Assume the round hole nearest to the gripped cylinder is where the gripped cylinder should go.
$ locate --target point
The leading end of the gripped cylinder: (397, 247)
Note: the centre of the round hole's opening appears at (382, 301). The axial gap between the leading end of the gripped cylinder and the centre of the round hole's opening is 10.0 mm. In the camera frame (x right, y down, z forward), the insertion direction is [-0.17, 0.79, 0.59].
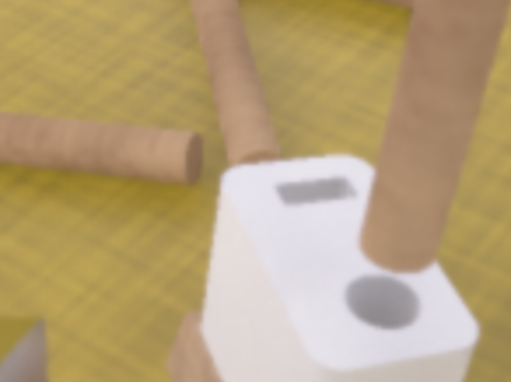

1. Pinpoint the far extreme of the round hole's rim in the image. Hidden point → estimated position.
(389, 276)
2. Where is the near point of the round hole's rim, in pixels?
(375, 327)
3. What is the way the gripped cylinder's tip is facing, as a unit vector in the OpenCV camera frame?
[-0.17, 0.79, 0.59]
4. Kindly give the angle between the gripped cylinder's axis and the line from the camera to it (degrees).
51
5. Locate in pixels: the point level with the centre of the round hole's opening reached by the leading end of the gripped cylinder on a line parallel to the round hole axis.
(382, 301)
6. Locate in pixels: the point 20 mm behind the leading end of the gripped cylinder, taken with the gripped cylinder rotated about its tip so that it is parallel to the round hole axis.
(429, 125)
